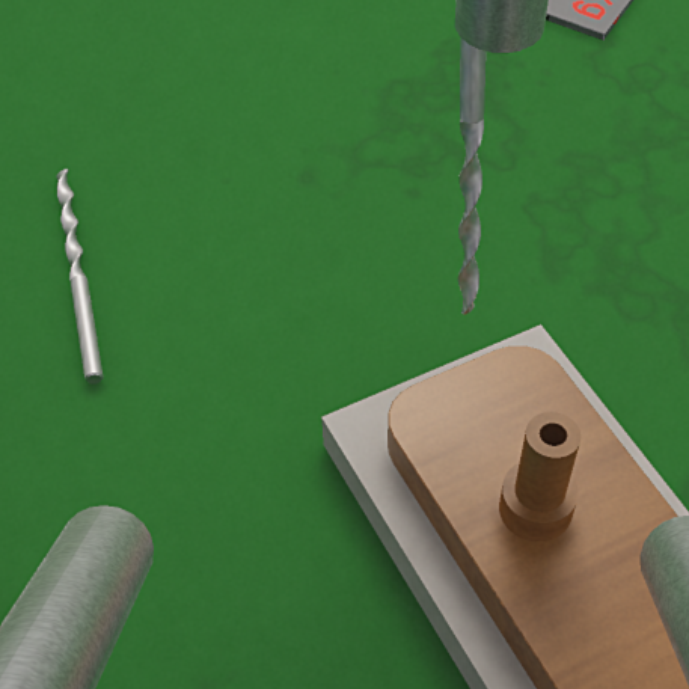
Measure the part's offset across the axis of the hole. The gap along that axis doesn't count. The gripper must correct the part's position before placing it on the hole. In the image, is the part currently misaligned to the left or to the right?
To the left

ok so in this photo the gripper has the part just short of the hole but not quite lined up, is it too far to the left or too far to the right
too far to the left

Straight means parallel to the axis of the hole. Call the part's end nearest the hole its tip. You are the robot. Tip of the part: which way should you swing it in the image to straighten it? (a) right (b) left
b

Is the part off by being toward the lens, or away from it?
Away from the lens, 21.8 mm.

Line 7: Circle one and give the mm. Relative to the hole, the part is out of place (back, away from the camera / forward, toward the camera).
Back, away from the camera, 21.8 mm

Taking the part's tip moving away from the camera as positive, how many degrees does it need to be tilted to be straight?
13.1°

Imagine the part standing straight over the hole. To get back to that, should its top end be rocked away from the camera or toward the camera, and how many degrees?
Toward the camera, 13.1 degrees.

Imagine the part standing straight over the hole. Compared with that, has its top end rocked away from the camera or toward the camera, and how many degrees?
Away from the camera, 13.1 degrees.
